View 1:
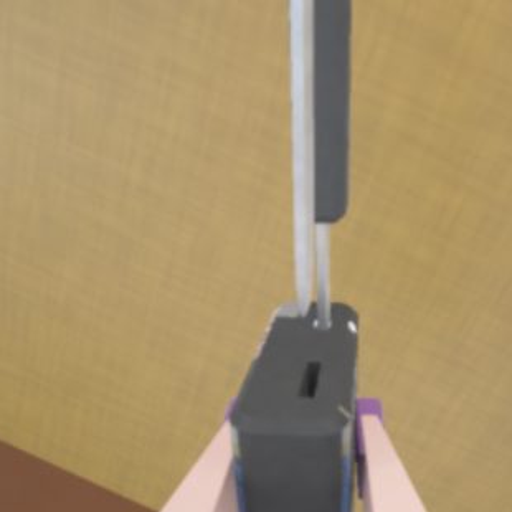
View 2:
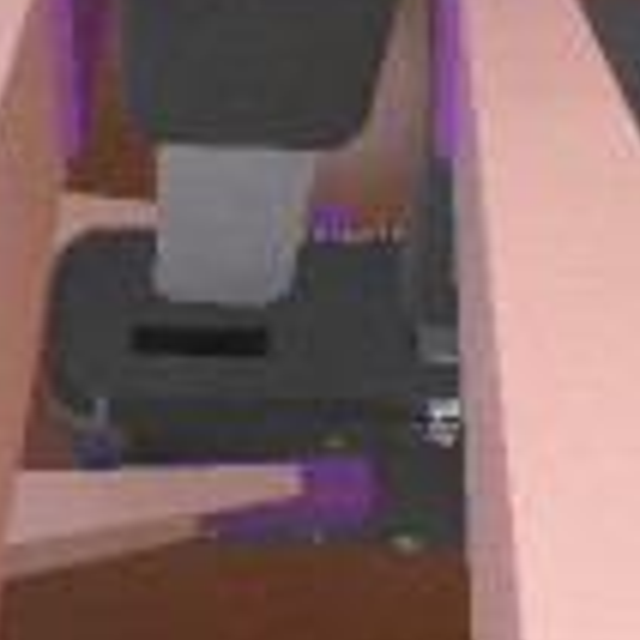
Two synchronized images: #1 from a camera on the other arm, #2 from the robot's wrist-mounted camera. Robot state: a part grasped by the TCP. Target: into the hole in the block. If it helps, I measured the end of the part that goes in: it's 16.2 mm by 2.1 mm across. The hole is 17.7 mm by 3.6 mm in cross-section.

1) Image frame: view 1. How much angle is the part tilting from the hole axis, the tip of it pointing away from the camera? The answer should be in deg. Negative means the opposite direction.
-3
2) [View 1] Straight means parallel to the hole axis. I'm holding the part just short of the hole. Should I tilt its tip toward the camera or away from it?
Away from the camera.
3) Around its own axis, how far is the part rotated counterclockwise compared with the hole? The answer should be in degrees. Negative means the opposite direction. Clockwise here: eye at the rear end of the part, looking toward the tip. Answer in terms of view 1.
0
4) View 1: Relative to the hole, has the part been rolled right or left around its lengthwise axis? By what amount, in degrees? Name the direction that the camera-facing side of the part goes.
0°
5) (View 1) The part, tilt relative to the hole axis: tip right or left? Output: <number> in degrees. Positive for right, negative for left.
-1
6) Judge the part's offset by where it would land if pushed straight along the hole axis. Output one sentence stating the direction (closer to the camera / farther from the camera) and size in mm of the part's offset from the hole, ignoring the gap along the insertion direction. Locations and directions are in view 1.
The part is 2.9 mm farther from the camera.
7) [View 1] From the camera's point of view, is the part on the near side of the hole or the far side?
The far side.
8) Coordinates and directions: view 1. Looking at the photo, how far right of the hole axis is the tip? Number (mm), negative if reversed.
-0.7
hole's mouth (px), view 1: [310, 377]
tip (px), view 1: [305, 308]
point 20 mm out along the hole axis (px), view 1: [308, 294]
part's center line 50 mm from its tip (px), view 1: [302, 42]
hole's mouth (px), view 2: [201, 340]
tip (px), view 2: [219, 299]
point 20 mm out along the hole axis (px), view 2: [196, 297]
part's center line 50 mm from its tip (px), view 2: [236, 166]
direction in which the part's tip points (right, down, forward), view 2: [-0.09, 0.48, 0.87]
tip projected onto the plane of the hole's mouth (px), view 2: [222, 333]
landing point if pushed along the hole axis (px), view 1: [307, 371]
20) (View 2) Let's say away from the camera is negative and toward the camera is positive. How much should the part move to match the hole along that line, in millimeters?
+0.7 mm
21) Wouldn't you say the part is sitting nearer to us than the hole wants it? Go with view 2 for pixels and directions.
No
